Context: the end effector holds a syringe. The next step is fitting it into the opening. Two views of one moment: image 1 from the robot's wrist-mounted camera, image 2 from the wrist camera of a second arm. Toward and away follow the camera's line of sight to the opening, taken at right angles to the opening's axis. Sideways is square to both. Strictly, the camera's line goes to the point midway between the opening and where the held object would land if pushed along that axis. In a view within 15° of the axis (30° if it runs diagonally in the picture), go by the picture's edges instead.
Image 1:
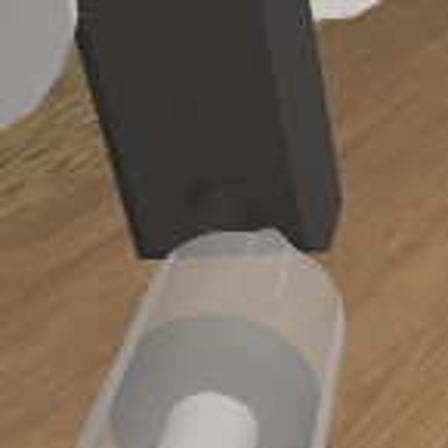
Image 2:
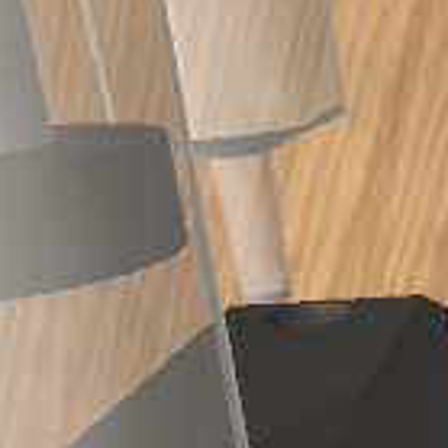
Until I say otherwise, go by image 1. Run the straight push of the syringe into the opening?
No. Shift the syringe 0.007 m left and 0.002 m towards the camera. Then slide it straight in.
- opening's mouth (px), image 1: (222, 208)
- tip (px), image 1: (270, 245)
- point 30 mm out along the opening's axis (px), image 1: (166, 337)
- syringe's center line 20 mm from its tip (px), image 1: (245, 326)
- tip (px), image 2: (268, 297)
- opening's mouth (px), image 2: (308, 314)
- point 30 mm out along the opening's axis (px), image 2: (258, 5)
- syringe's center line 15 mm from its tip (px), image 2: (239, 154)
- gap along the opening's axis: 0.001 m
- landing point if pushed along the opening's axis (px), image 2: (270, 304)
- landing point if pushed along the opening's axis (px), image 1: (271, 242)
